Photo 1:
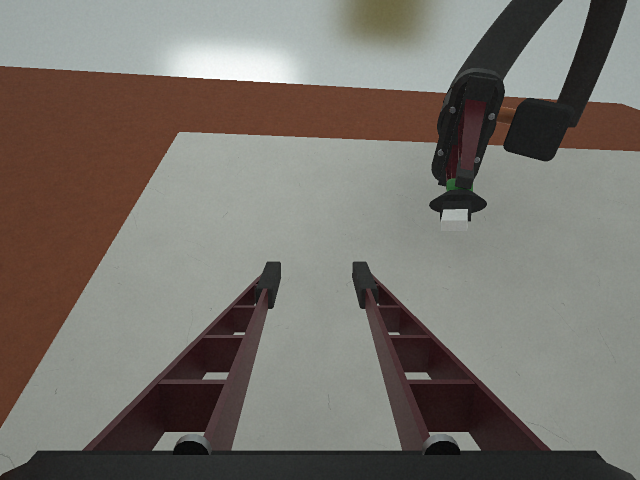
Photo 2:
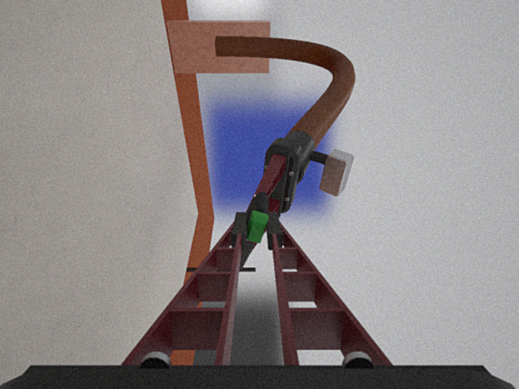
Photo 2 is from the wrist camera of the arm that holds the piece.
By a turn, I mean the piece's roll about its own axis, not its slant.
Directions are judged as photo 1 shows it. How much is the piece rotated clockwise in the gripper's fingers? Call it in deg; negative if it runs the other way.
-16.9
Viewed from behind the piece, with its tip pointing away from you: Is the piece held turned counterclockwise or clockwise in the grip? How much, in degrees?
16.9° clockwise
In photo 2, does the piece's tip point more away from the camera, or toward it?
away
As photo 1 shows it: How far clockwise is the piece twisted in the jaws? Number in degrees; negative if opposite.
-16.9
